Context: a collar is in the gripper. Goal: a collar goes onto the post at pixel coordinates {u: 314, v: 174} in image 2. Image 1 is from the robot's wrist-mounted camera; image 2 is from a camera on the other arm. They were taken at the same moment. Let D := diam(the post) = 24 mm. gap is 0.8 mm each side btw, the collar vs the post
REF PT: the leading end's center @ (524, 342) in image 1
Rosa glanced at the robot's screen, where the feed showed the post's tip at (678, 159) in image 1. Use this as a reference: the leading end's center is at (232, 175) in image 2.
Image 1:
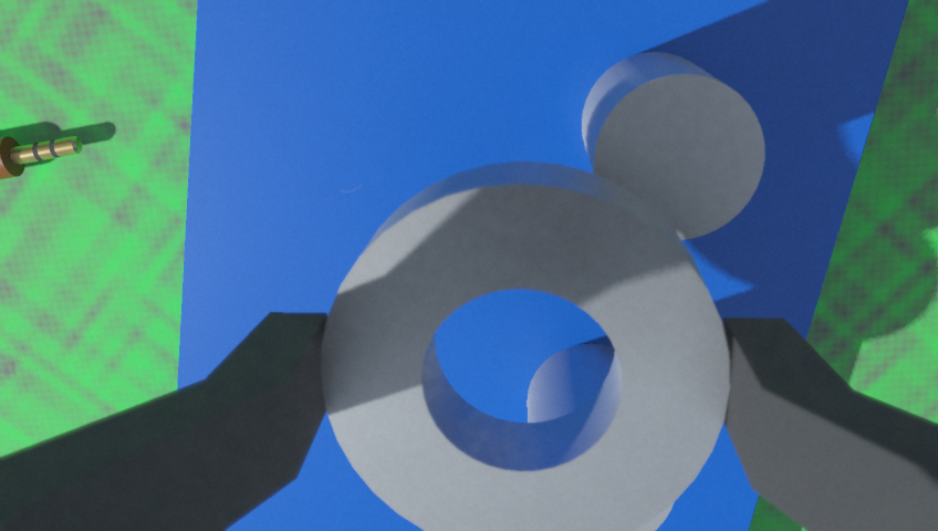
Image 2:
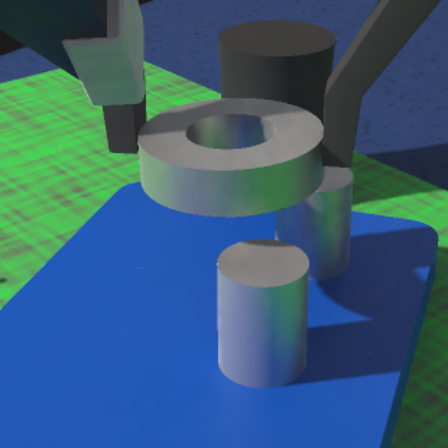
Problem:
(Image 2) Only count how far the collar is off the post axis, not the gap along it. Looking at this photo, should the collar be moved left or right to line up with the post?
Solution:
It should be moved right.
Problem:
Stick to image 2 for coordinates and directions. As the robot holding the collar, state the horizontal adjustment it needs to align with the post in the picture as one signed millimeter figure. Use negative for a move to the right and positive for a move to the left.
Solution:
-24.3 mm
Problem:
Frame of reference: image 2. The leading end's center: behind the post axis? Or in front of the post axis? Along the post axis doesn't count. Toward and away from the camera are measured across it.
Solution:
in front
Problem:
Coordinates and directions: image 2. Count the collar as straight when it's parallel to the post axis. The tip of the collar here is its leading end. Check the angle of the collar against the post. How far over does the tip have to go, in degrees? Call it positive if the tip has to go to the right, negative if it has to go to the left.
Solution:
-1.9°
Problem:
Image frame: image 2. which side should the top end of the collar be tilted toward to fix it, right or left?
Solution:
right
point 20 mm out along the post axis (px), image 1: (704, 194)
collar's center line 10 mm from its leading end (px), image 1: (521, 371)
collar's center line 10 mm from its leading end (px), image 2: (231, 142)
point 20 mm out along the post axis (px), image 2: (316, 115)
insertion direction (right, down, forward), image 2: [-0.01, 0.93, 0.37]
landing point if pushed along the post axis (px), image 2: (232, 205)
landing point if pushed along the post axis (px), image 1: (524, 316)
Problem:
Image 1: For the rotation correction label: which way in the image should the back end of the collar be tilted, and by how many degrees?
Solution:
Right, 1.8°
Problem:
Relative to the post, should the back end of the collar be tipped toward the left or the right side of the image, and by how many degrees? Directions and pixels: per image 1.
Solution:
Toward the right side, 1.8 degrees
